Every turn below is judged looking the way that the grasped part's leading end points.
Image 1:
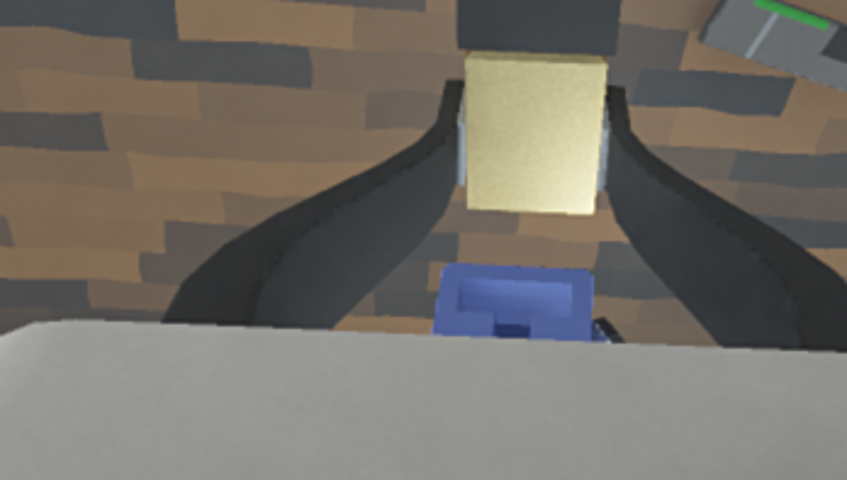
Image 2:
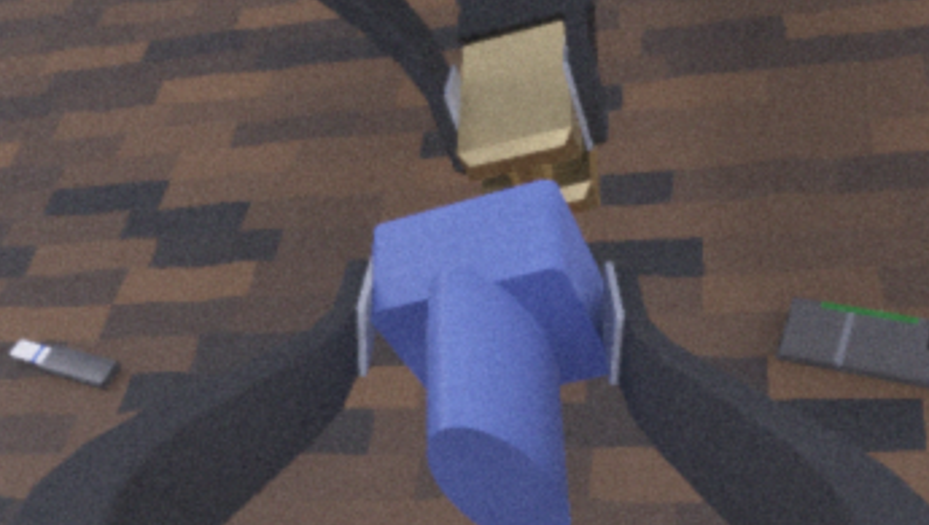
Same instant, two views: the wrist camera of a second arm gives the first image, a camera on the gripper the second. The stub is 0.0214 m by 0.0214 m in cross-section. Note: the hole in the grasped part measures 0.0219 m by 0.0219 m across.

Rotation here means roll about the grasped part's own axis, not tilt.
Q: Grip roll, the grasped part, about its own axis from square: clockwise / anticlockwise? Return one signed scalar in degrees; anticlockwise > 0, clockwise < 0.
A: 21
